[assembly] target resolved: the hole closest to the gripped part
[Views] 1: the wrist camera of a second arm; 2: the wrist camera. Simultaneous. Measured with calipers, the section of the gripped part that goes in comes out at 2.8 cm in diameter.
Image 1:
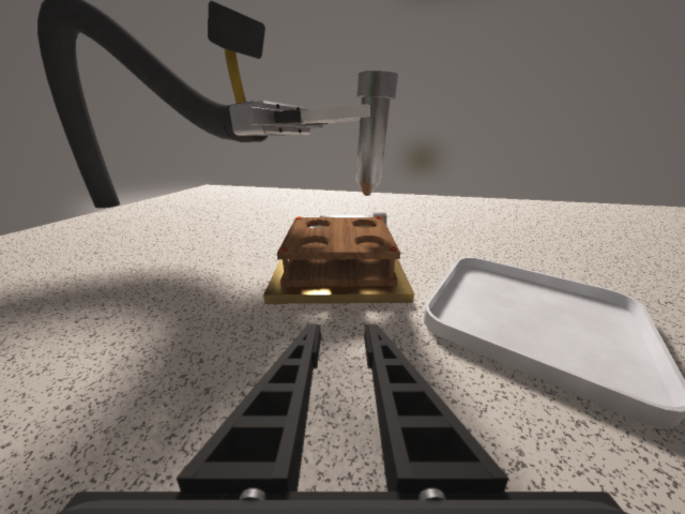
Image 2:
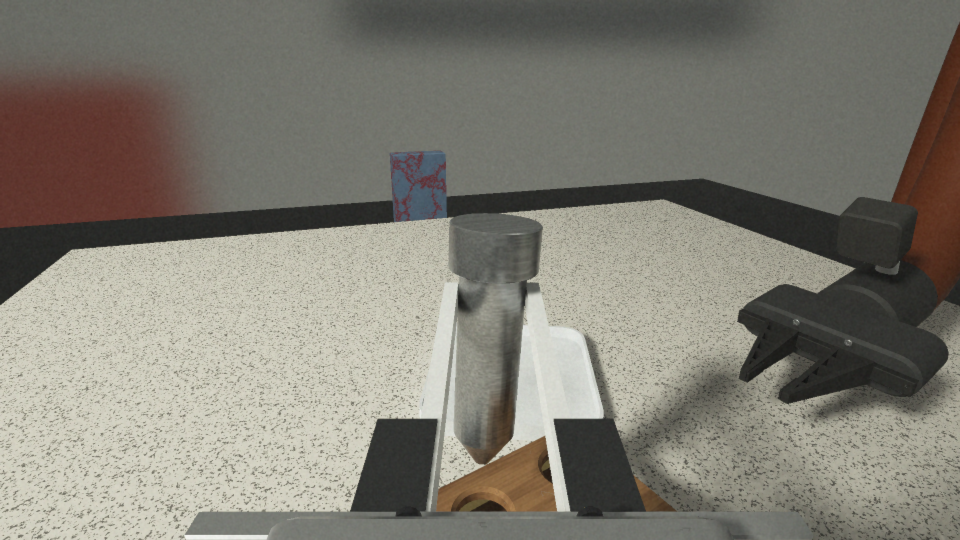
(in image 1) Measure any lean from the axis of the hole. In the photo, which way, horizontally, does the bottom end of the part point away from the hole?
Left
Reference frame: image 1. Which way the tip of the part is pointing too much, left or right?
It points too much to the left.
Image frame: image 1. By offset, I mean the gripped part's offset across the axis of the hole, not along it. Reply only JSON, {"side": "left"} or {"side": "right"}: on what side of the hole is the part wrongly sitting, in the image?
{"side": "right"}
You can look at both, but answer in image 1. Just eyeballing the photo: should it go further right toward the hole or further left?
It should go further left.
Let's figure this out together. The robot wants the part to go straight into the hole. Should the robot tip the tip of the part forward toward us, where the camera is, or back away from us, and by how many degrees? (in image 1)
Forward toward us, 4 degrees.
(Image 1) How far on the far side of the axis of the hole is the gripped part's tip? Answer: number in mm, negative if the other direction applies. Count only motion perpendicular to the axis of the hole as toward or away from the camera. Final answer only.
+0.5
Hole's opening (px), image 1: (364, 223)
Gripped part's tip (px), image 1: (366, 195)
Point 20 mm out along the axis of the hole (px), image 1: (365, 207)
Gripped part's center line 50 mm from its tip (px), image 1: (371, 148)
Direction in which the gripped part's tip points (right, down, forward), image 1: [-0.04, 0.86, 0.50]
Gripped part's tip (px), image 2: (481, 459)
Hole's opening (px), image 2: (483, 512)
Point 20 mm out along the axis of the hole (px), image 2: (483, 482)
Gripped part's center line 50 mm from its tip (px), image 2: (487, 365)
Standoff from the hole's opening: 34.0 mm
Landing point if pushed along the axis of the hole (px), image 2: (481, 511)
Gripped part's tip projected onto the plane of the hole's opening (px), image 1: (365, 223)
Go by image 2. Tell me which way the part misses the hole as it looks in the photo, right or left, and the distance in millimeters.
Left, 1.0 millimeters
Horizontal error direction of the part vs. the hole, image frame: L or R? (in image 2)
L
